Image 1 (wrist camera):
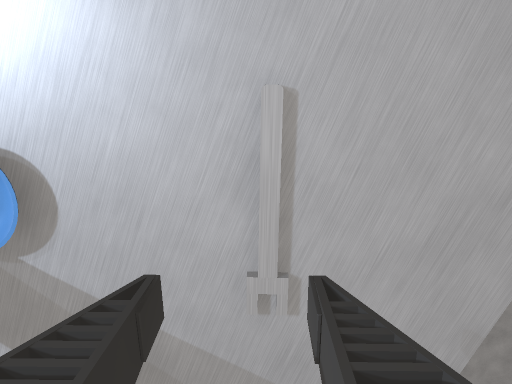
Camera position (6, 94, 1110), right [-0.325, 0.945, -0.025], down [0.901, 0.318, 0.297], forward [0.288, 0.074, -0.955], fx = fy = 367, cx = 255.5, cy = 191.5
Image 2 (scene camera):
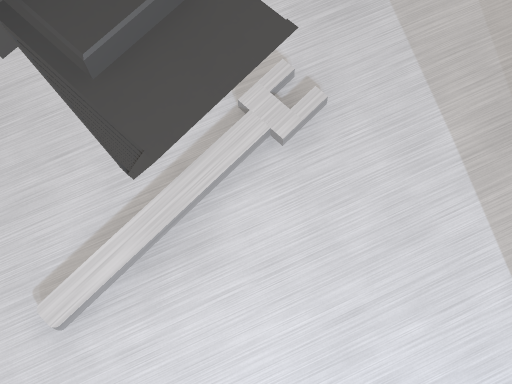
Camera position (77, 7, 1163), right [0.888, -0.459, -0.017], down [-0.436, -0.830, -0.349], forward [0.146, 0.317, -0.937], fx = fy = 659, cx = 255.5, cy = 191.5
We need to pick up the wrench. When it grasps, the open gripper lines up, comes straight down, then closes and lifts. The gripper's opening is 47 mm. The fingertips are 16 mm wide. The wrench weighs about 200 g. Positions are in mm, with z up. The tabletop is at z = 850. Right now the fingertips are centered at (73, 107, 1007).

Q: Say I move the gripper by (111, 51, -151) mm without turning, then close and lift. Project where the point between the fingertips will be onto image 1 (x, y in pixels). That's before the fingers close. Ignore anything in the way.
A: (267, 321)

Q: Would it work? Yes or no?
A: No
